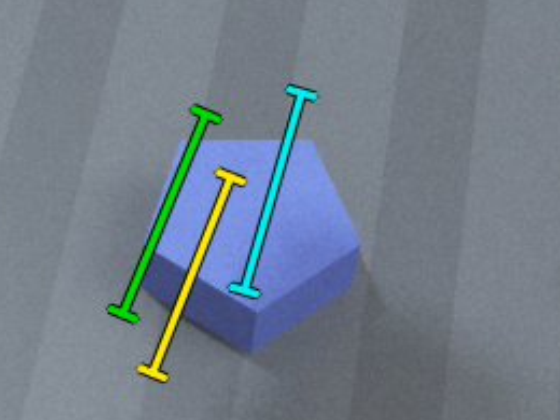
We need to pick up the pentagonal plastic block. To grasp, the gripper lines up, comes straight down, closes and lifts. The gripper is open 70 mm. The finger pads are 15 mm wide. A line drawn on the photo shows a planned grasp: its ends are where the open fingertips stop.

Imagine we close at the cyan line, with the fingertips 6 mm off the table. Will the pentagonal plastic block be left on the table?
Yes
